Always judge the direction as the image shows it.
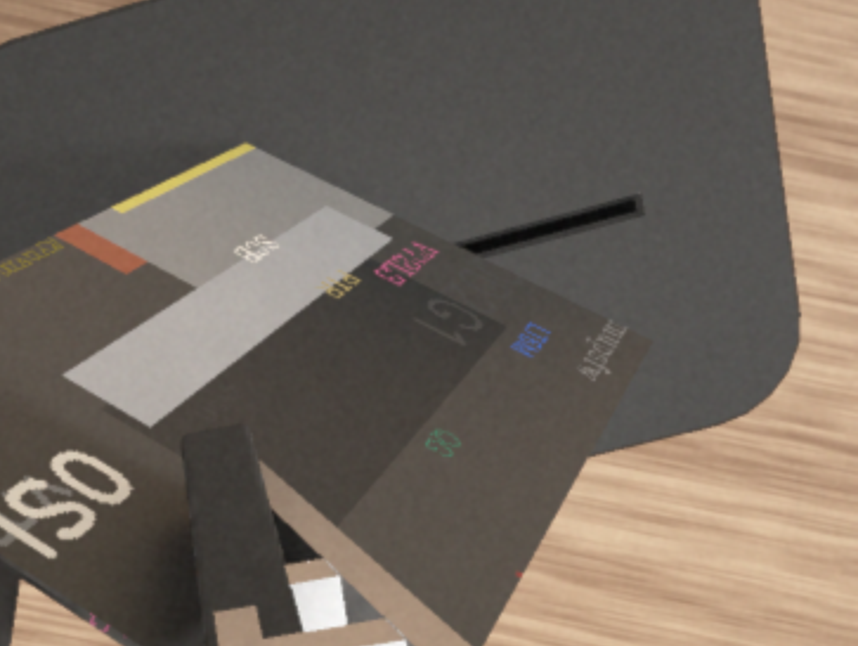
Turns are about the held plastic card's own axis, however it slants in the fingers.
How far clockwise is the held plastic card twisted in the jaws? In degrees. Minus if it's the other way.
31
